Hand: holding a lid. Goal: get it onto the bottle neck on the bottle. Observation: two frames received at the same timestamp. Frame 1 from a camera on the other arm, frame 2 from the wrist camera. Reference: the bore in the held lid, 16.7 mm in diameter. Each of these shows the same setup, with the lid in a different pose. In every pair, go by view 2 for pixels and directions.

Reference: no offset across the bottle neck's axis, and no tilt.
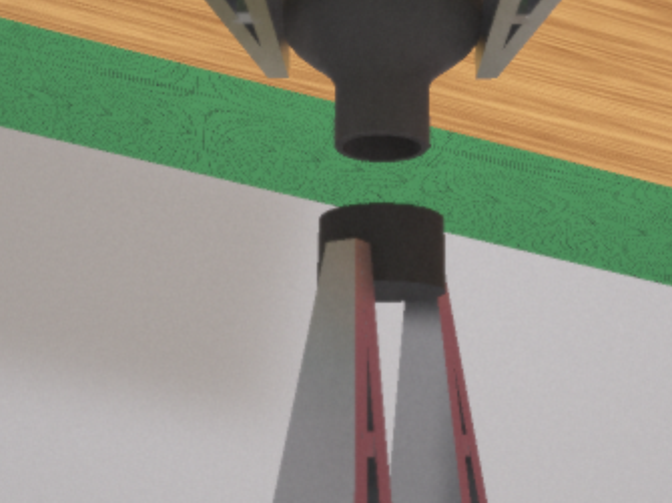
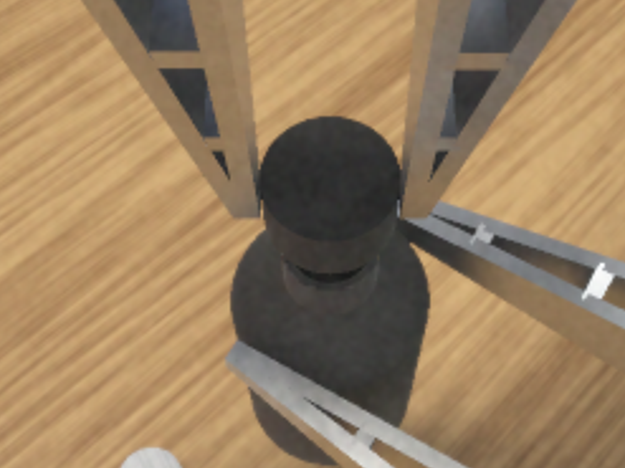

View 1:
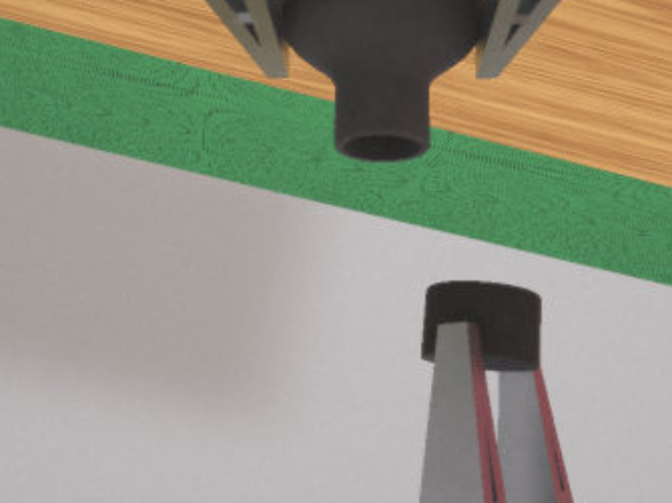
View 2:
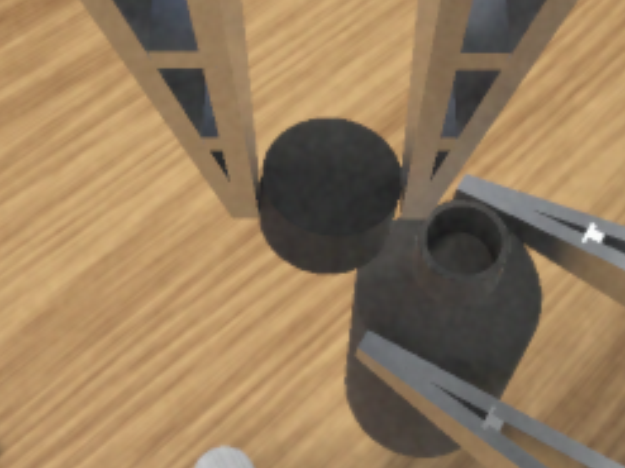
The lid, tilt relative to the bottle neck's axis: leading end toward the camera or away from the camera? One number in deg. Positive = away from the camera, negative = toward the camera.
-5
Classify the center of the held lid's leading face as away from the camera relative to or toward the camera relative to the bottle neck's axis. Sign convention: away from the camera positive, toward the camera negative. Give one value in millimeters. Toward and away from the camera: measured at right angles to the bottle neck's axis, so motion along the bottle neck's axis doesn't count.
-10.3
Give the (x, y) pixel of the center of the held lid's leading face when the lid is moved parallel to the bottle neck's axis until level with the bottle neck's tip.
[322, 272]
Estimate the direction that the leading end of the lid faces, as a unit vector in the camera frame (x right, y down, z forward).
[-0.12, 0.52, 0.85]

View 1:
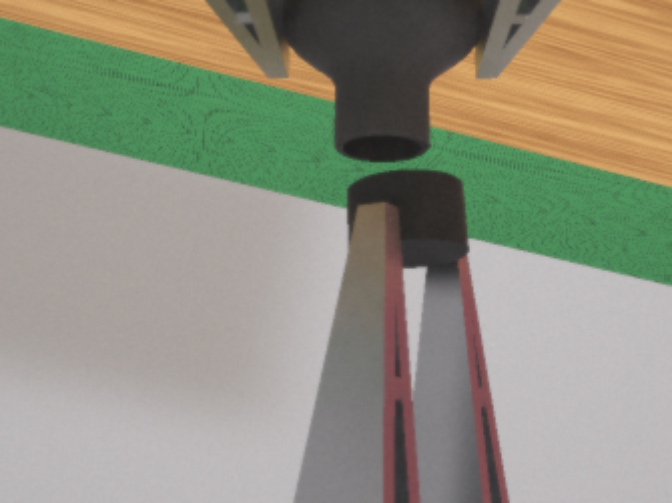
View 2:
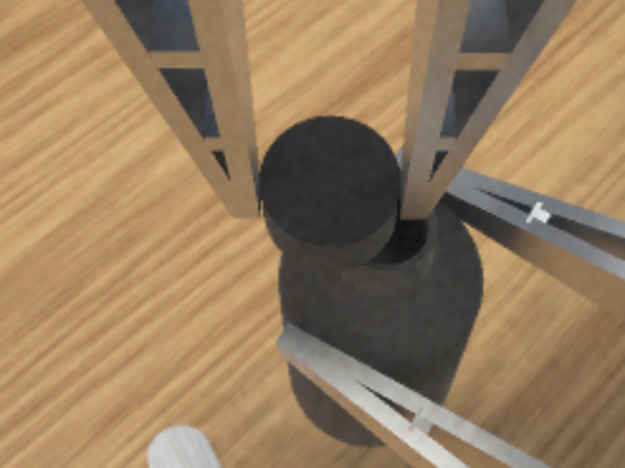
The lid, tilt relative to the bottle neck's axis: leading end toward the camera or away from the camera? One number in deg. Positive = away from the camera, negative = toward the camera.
3
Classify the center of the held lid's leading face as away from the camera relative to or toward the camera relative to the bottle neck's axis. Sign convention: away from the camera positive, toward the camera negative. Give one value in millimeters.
0.1
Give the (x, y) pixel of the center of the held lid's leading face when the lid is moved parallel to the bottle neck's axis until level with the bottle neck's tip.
[330, 221]
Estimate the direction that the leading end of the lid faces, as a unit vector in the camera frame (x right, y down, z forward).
[-0.03, 0.36, 0.93]
